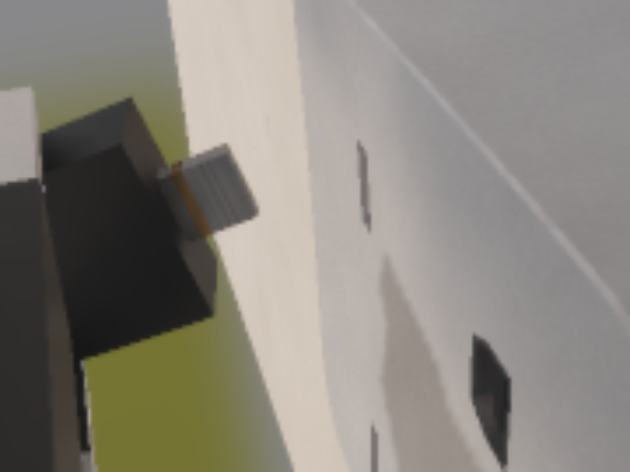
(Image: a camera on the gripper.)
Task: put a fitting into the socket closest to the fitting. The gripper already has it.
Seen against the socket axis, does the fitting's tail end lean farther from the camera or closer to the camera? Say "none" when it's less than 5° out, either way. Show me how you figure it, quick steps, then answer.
If it were straight, the fitting would be seen about 83° from end-on
It's seen about 101° from end-on
Its tail end leans 101 - 83 = 18° farther from the camera, so its tip points closer to the camera
=> Farther
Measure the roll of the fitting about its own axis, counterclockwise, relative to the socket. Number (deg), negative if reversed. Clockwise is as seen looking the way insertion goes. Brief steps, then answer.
Across its tip, its midline runs from (228,149) to (258,209)
Matched to the socket, that would run from (228,149) to (258,209)
So it's rolled about 0°
=> 0
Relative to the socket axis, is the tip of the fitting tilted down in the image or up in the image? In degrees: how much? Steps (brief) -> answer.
Tip at (243,179)
20 mm back along its center line: (89,237)
If it were straight, that would be at (71,209)
The difference has a component of 30.5 px down in the image
At about 8.49 px/mm, that's 30.5 / 8.49 = 3.6 mm
Its tail end leans asin(3.6 / 20) = 10° that way, so its tip points up in the image
=> 10° up
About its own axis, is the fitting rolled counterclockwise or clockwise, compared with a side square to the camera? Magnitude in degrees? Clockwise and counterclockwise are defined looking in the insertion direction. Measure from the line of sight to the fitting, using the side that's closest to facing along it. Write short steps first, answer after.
Across its tip, its midline runs from (228,149) to (258,209)
Square to the camera, that would run from (229,144) to (256,215)
So it's rolled about 27° clockwise
=> 27° clockwise
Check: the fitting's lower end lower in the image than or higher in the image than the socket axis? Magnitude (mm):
3.4 mm higher
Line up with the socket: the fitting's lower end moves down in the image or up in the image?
Down
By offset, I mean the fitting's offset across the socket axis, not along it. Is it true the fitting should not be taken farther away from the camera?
Yes
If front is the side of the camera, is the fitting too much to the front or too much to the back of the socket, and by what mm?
Too much to the back, 5.5 mm.
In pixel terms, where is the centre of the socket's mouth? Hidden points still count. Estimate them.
(364,186)
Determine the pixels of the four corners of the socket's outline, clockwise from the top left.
(356,137), (366,152), (371,235), (362,219)
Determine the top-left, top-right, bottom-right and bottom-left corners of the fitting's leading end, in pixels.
(228,144), (258,204), (258,214), (227,154)
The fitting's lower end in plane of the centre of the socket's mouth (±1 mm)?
No
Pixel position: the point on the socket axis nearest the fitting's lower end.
(254,208)
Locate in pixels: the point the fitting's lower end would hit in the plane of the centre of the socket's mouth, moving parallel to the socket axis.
(349,159)
